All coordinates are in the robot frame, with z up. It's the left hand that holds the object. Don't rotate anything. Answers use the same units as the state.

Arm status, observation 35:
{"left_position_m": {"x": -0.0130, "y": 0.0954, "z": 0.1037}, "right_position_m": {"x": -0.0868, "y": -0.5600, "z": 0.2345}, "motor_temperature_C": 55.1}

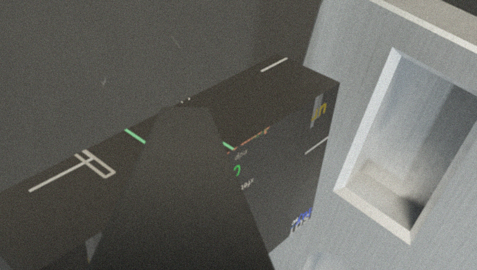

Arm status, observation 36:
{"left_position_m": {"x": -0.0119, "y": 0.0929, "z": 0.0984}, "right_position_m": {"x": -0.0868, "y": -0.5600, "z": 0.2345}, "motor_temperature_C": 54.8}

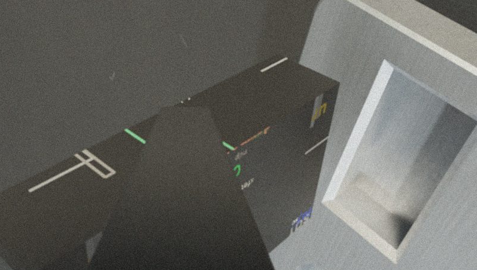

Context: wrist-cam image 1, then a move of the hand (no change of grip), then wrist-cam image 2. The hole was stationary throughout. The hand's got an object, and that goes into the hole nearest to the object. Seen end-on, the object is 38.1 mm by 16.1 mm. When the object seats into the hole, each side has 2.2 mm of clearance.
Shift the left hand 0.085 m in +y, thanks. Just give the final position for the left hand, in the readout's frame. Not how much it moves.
{"x": -0.0119, "y": 0.1779, "z": 0.0984}
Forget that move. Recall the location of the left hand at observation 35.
{"x": -0.0130, "y": 0.0954, "z": 0.1037}
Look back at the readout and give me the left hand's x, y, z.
{"x": -0.0119, "y": 0.0929, "z": 0.0984}
